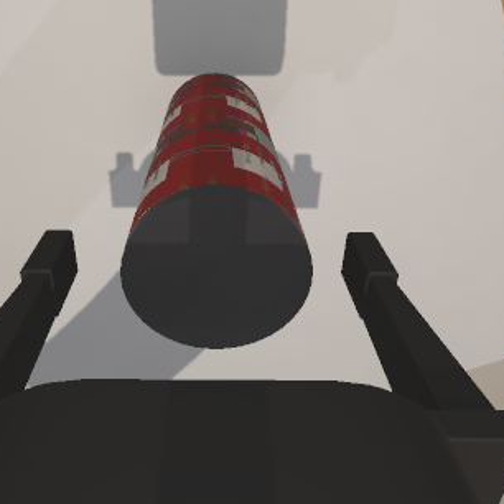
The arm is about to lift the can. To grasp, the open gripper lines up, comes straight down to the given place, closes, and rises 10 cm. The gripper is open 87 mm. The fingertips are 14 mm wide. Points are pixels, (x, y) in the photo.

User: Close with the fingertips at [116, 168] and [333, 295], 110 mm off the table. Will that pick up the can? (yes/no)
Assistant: yes
